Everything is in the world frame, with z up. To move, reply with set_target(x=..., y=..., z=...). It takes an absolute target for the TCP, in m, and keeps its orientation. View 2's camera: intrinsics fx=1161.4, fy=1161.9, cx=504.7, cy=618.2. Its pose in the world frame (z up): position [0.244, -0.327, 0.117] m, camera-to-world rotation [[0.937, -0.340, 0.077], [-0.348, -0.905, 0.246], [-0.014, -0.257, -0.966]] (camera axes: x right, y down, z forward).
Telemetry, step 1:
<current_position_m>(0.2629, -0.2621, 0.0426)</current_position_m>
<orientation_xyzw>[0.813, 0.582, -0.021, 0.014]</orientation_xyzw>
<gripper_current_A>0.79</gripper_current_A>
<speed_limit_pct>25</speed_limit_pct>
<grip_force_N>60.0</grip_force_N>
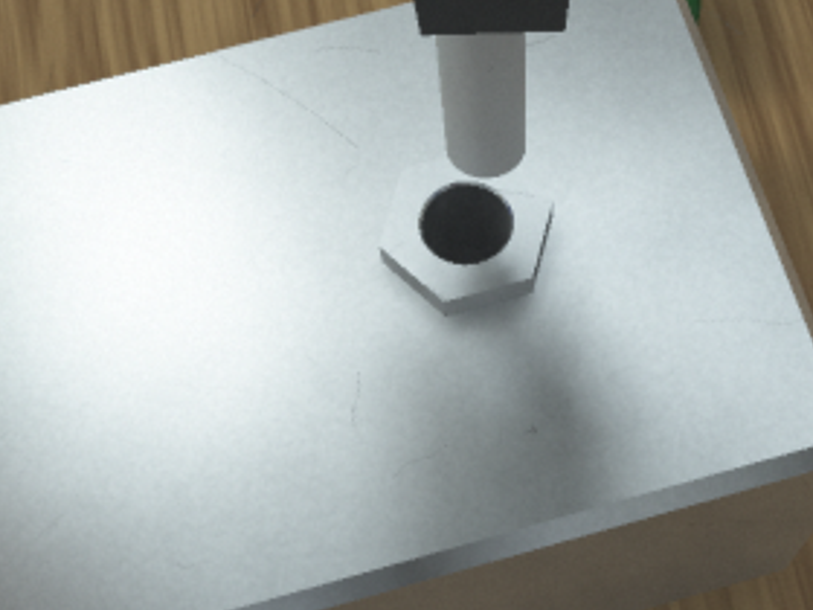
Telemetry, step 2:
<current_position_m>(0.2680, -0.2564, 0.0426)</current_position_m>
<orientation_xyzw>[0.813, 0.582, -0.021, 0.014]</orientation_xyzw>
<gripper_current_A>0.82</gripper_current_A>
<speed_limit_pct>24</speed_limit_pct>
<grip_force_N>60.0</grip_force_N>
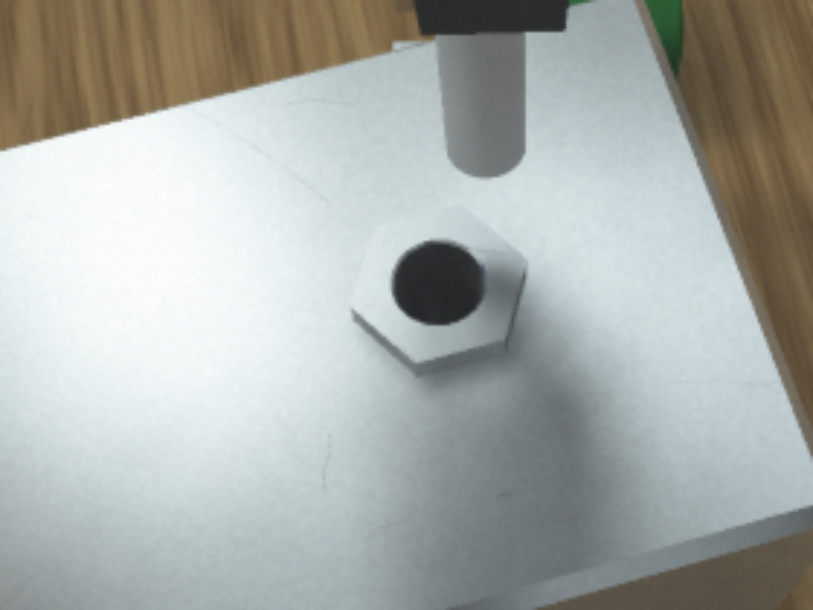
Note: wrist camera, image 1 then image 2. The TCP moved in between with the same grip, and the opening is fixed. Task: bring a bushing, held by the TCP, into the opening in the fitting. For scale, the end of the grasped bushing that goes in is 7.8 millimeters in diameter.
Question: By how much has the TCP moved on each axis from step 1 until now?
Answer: (0.0051, 0.0057, 0.0000)
